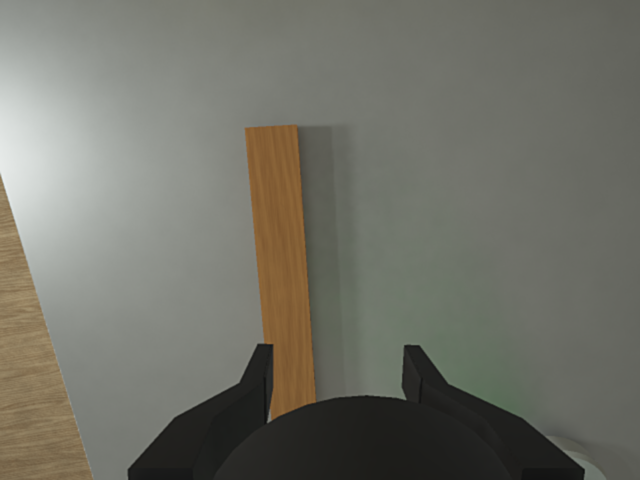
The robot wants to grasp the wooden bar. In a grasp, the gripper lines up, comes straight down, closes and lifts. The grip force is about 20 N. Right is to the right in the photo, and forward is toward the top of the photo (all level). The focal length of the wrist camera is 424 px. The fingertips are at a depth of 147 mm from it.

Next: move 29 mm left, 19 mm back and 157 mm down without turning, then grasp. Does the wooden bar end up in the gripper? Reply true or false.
true

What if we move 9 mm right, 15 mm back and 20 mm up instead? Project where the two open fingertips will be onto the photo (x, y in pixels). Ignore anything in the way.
[299, 443] and [444, 443]

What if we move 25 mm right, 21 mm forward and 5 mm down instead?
[345, 302] and [472, 303]
